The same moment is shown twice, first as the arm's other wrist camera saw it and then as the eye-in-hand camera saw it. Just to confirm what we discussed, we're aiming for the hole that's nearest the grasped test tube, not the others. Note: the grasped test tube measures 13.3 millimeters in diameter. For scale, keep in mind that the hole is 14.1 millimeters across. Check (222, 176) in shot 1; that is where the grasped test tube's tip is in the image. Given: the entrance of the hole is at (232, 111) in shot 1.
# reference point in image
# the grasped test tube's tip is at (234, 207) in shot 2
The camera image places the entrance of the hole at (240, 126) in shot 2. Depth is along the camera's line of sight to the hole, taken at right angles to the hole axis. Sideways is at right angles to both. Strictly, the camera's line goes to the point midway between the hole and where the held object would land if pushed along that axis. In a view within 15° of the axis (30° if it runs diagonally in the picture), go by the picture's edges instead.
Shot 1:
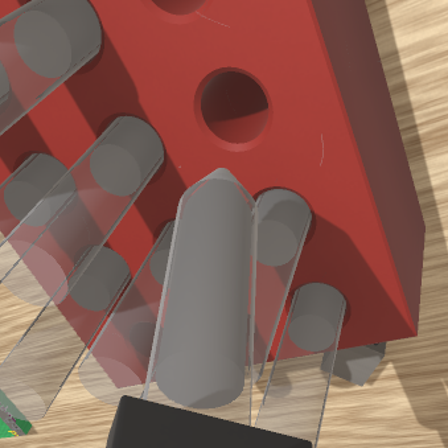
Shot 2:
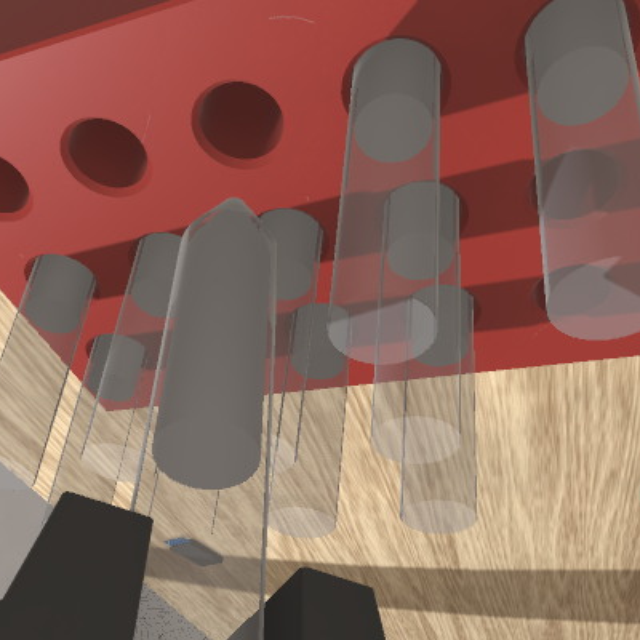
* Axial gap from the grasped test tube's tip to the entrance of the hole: 2.31 cm
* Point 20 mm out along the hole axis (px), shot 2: (222, 212)
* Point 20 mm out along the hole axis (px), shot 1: (205, 155)
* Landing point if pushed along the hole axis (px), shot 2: (254, 107)
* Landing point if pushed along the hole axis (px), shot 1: (251, 122)
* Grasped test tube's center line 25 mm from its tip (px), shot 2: (222, 315)
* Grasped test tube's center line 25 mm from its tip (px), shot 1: (212, 265)
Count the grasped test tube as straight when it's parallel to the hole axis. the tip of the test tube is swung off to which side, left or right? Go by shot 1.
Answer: left
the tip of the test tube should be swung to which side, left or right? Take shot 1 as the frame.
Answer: right
